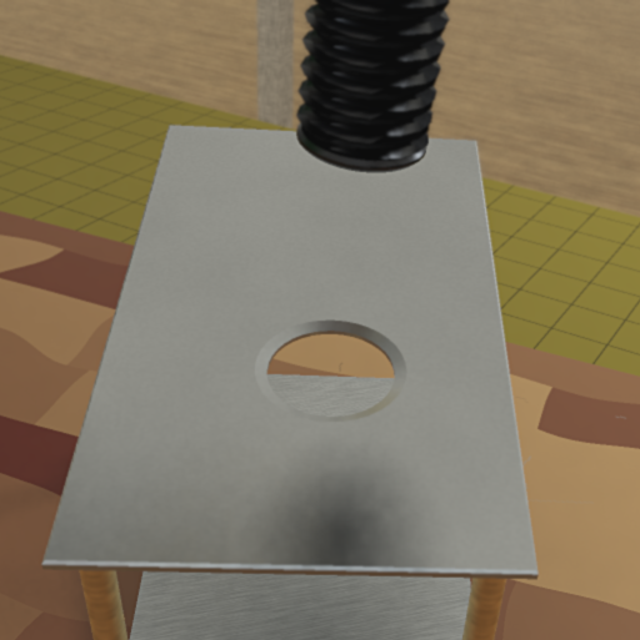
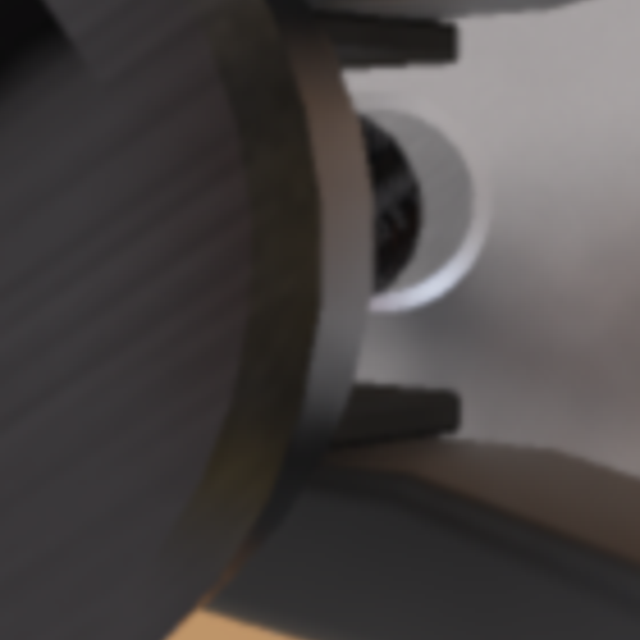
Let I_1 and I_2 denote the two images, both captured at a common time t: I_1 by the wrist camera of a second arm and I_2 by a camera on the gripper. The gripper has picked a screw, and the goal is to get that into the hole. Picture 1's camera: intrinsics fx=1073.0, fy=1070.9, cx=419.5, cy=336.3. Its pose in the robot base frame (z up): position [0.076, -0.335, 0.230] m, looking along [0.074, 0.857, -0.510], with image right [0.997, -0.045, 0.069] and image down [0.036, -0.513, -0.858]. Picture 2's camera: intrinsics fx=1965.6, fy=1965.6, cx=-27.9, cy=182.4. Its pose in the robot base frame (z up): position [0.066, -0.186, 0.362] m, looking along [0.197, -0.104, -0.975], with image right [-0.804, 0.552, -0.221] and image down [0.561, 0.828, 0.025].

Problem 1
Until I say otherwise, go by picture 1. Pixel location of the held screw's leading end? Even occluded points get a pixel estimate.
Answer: [361, 144]
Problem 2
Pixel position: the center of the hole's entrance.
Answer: [331, 368]
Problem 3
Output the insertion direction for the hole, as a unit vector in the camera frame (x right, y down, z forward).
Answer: [-0.08, 0.76, 0.65]
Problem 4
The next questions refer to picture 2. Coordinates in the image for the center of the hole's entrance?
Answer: [377, 200]
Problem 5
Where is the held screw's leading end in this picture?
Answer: [320, 209]
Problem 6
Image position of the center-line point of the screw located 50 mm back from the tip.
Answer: [211, 217]
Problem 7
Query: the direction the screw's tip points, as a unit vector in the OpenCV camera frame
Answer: [0.32, 0.00, 0.95]
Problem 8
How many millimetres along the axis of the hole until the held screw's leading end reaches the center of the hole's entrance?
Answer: 41 mm
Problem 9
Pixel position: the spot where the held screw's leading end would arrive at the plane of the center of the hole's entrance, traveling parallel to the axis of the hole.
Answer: [372, 245]
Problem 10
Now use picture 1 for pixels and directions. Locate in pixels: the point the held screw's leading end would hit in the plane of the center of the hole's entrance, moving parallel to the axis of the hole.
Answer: [351, 353]
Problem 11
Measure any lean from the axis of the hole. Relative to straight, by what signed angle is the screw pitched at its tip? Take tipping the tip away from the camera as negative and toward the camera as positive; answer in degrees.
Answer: +5°
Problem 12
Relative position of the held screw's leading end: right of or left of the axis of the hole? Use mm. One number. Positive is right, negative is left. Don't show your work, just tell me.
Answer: 3
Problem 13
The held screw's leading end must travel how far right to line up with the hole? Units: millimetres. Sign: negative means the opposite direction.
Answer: -3
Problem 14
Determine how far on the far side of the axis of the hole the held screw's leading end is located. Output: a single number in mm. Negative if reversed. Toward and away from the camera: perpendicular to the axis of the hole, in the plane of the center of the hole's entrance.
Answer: 4
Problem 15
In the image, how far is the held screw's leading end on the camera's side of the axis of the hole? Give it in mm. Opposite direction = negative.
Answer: -4
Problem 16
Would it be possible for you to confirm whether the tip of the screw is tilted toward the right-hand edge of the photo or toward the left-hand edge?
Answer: It is tilted toward the left-hand edge.
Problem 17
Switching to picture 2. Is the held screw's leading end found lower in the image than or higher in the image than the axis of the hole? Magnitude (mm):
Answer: lower, 5 mm
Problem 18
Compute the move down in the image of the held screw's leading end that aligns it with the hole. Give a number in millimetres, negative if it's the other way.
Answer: -5
